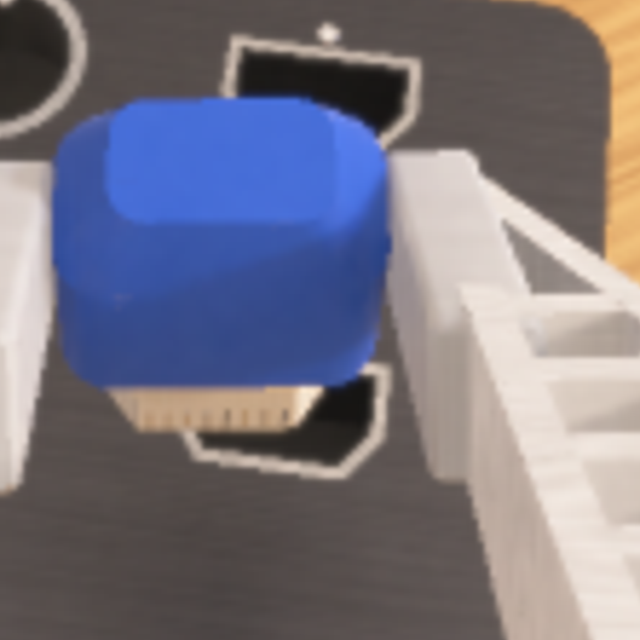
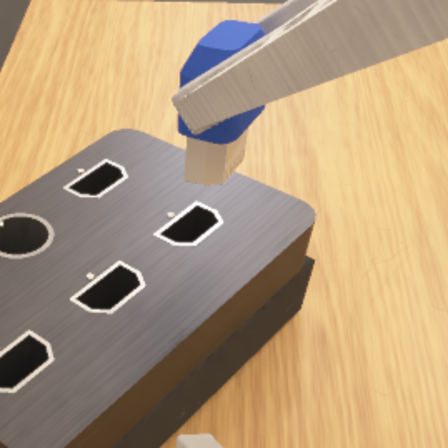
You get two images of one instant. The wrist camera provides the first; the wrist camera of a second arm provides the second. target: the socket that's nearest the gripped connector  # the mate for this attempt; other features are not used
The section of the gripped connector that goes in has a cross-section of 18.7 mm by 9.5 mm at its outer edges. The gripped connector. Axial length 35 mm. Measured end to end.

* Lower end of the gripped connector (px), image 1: (215, 377)
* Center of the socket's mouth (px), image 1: (277, 410)
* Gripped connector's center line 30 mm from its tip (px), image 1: (221, 198)
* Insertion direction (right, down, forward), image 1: [-0.01, 0.59, 0.80]
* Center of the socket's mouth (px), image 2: (191, 225)
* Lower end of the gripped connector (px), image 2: (216, 168)
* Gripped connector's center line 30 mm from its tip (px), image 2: (227, 57)
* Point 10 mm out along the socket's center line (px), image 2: (195, 197)
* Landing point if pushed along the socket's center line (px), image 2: (204, 244)
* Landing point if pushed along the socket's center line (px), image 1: (216, 481)

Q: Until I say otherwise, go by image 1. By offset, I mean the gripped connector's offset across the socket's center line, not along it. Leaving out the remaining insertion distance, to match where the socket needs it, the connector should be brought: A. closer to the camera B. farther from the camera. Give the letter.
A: B

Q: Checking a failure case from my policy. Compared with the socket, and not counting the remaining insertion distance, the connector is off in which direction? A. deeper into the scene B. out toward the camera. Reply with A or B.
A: B

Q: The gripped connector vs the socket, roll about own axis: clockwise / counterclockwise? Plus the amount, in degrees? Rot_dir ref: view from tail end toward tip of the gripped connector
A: Counterclockwise, 10 degrees

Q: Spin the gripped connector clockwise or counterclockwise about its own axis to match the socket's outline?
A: Clockwise

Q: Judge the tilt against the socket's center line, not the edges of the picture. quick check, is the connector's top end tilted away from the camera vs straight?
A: yes

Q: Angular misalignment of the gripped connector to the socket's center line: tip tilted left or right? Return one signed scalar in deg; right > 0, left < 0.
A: -1

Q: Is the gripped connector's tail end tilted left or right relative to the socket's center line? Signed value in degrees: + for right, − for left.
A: 1

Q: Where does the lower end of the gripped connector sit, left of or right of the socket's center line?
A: Left

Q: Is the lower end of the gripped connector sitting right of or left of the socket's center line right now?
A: Left

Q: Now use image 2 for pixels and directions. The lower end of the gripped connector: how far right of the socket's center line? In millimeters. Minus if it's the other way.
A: 4

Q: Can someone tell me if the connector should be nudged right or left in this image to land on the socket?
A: It should be nudged left.
